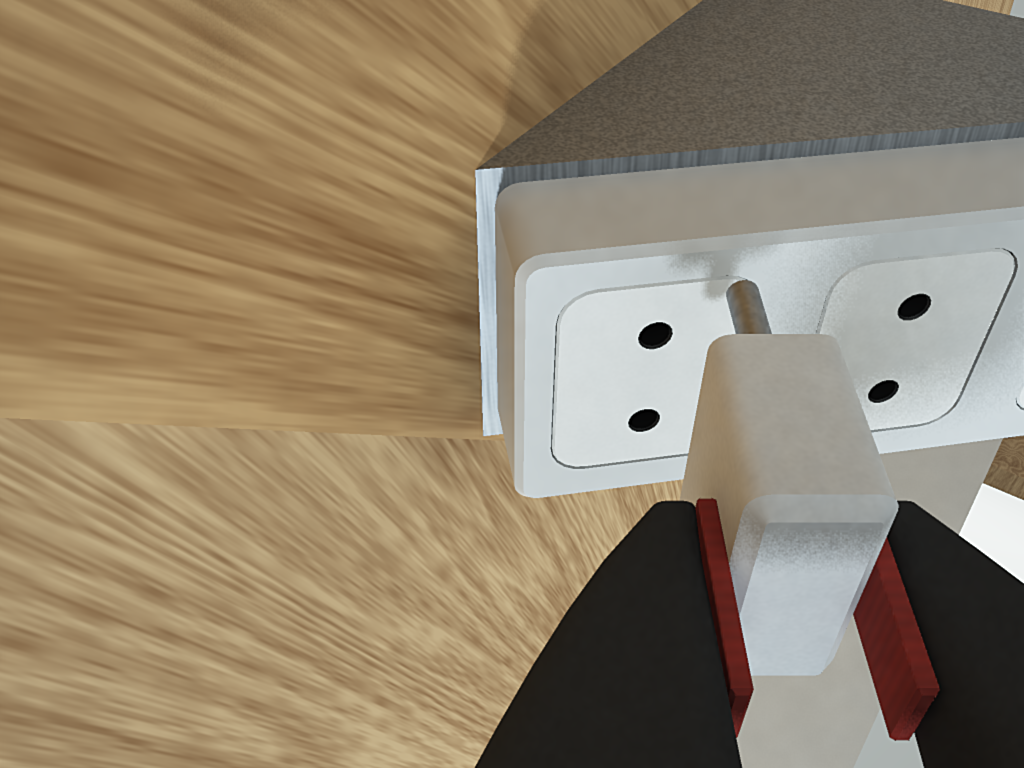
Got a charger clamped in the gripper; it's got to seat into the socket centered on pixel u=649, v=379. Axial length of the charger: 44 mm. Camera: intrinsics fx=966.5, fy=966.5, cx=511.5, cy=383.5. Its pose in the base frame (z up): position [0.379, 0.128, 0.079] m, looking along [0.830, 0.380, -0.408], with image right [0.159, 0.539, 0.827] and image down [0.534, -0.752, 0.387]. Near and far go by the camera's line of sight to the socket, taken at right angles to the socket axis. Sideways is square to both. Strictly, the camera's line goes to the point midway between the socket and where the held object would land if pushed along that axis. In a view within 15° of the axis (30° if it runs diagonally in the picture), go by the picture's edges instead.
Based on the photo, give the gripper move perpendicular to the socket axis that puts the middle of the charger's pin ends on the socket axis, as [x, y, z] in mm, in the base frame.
[15.8, -9.5, -4.8]
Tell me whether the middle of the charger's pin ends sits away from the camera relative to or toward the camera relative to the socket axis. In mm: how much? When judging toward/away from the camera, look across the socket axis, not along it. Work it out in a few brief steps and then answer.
Tip at [730, 343], socket at [649, 379]
Gap along the axis ≈ 12.6 mm
Pushed straight in, it lands at [703, 289]
Its miss has a component of 61.2 px toward the camera
Scale that way ≈ 4.5 px/mm
Offset = 61.2 / 4.5 = 13.6 mm
So: Toward, 13.6 mm
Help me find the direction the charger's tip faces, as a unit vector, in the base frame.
[0.23, 0.79, -0.56]
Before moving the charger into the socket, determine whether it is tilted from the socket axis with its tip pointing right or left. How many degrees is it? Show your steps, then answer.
Tip at [730, 343]
30 mm back along its center line: [771, 508]
If it were straight, that would be at [811, 505]
The difference has a component of 38.4 px left
At about 8.51 px/mm, that's 38.4 / 8.51 = 4.5 mm
Its rear end leans asin(4.5 / 30) = 9° that way, so its tip points right
So: Right, 9°
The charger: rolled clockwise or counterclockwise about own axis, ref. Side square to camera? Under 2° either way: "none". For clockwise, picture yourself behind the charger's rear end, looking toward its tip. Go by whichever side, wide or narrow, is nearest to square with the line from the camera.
Clockwise
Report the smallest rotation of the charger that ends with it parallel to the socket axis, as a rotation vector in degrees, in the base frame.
[-9, 3, 0]
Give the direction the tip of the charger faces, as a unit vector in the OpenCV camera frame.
[0.00, -0.69, 0.72]
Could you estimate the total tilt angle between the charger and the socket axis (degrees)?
9°
